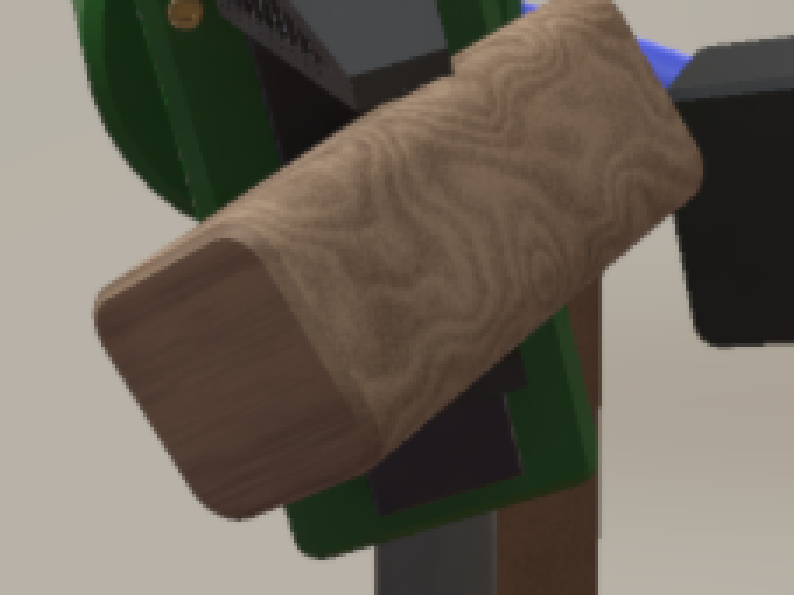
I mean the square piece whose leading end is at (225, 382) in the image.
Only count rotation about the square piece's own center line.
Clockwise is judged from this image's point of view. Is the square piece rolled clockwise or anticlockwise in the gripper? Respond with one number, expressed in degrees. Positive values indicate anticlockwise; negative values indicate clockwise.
20

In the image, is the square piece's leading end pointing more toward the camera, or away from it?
toward
